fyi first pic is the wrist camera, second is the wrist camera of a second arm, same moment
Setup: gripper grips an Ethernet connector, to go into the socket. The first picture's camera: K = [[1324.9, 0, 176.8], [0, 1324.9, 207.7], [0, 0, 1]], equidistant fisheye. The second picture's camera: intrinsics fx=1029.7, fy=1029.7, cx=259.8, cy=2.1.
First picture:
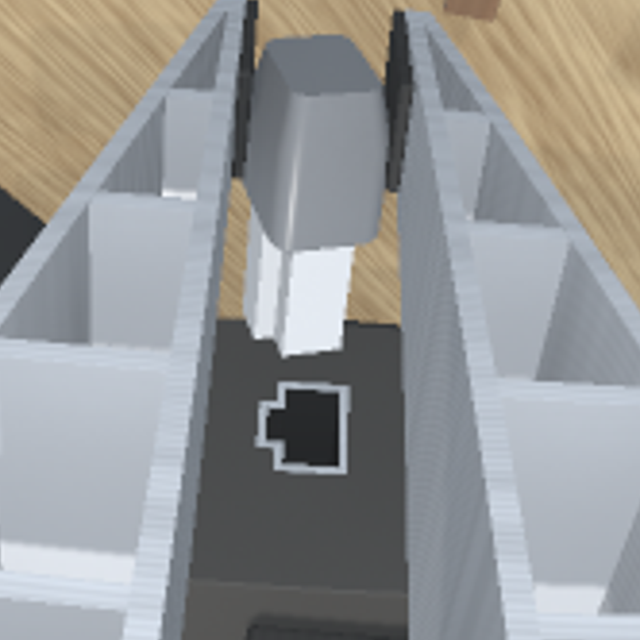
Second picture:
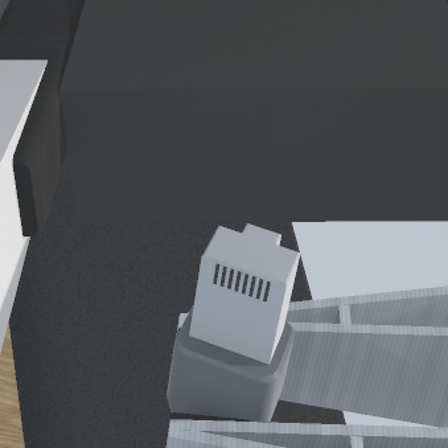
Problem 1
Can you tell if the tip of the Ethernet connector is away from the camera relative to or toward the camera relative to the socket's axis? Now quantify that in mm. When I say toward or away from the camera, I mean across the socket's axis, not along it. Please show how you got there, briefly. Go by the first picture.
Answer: The first picture: leading end at (295, 320), socket at (311, 427)
The second picture: leading end at (251, 253), socket at (242, 146)
Let g be the gap along the axis, d the offset away from the first picture's camera, and s the offset to the right in the first picture
s ≈ -3.2 mm
In the first picture it looks 11.5 mm out along the axis: 0.61 g + 0.79 d + 0.01 s = 11.5
In the second picture it looks 14.0 mm out along the axis: 0.78 g + 0.01 d + 0.62 s = 14.0
Solving: g = 20.5 mm, d = -1.2 mm
So: Toward, 1.2 mm
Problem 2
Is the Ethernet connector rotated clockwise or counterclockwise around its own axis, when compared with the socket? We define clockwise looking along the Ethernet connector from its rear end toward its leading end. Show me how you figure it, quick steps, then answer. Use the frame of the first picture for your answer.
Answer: Across its leading end, its midline runs from (257, 325) to (333, 315)
Matched to the socket, that would run from (256, 317) to (335, 323)
So it's rolled about 18° counterclockwise
So: Counterclockwise
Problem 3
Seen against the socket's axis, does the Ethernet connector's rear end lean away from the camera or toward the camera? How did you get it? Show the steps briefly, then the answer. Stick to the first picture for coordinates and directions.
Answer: If it were straight, the Ethernet connector would be seen about 42° from end-on
It's seen about 51° from end-on
Its rear end leans 51 - 42 = 9° away from the camera, so its leading end points toward the camera
So: Away
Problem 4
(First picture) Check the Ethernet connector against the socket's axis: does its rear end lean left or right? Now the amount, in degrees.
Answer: Right, 1°
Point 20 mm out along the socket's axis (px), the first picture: (324, 318)
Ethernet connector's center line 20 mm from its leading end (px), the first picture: (312, 169)
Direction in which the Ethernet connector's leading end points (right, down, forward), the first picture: [-0.03, 0.82, 0.57]
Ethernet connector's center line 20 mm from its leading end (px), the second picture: (231, 359)
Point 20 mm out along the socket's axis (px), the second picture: (244, 269)
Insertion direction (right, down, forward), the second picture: [-0.01, -0.86, -0.51]
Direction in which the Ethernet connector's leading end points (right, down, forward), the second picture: [0.15, -0.86, -0.49]
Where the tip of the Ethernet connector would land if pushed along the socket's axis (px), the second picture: (249, 129)
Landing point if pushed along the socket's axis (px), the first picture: (285, 431)
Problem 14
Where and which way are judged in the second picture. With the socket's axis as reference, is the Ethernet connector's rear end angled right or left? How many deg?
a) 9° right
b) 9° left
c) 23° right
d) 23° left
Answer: b
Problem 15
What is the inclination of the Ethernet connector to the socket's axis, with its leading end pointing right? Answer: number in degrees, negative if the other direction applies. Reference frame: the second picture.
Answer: 9
